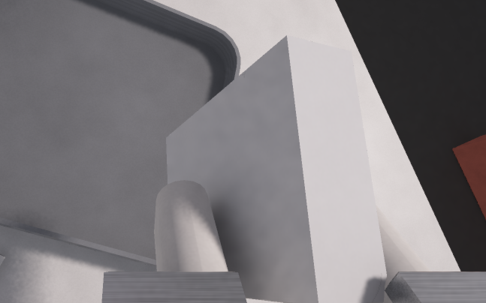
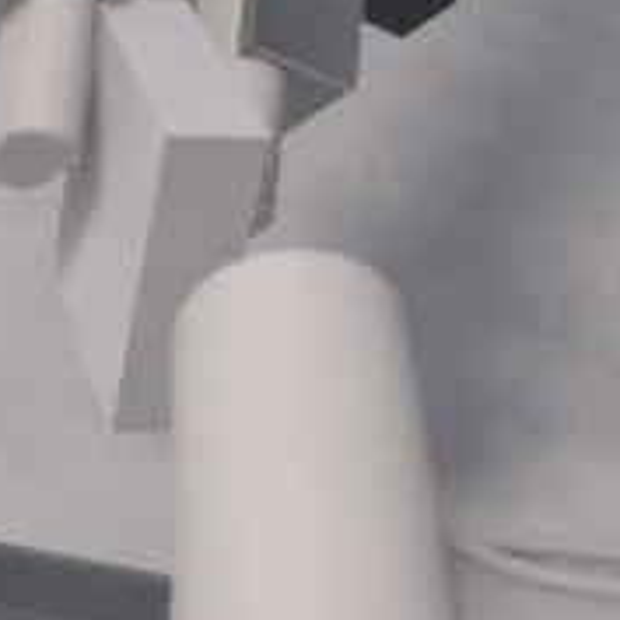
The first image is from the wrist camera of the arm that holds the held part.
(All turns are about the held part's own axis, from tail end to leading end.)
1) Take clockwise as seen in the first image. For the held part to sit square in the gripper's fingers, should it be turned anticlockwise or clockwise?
Anticlockwise
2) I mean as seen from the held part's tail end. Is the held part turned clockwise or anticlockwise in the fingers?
Clockwise
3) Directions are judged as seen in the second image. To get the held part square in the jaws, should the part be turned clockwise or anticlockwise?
Clockwise
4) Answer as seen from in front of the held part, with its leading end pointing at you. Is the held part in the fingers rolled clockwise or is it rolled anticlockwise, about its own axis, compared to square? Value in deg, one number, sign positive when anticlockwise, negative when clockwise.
19
